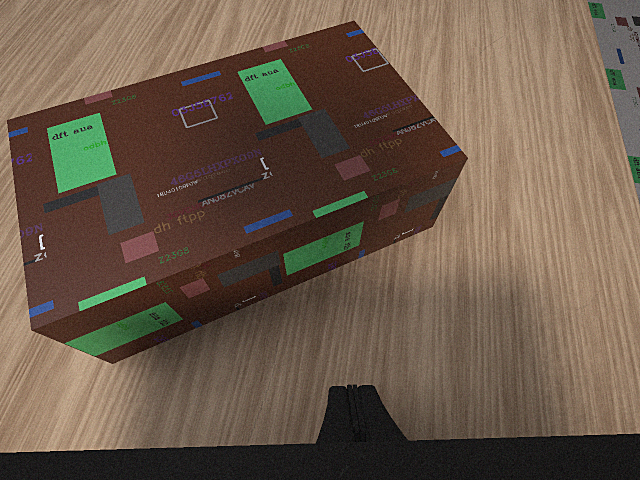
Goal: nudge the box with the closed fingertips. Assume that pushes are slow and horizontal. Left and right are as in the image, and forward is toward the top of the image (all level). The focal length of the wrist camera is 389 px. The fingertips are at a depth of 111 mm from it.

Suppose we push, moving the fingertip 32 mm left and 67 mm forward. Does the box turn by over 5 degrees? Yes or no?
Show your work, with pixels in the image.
The push goes from [351, 395] to [257, 199].
In the image, it goes mostly up.
The center of mass is at [242, 179]. Projected to the push's height, it's at [241, 173].
The push's line passes through the center of mass.
Pushing up, through the center of mass, slides it with almost no turn.
Answer: No
